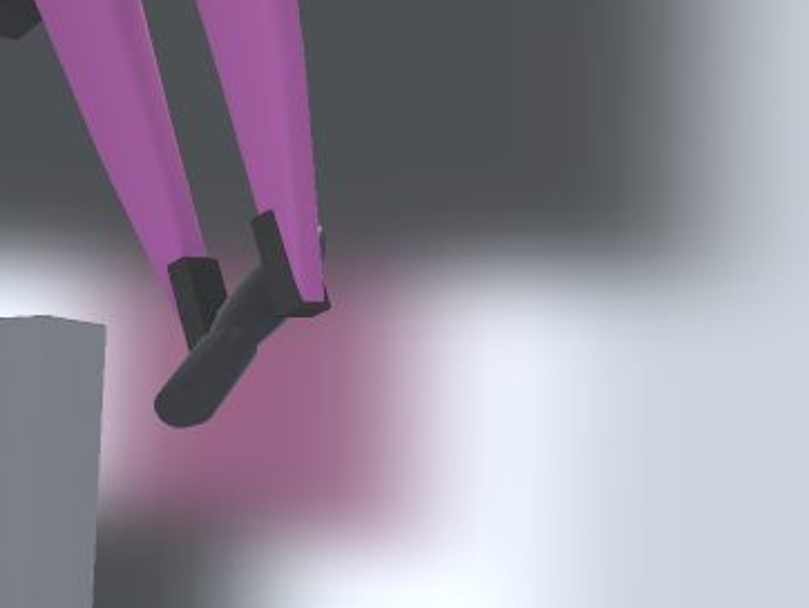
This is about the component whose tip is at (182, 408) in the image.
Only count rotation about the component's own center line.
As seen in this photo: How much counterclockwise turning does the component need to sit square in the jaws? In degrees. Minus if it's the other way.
6.5
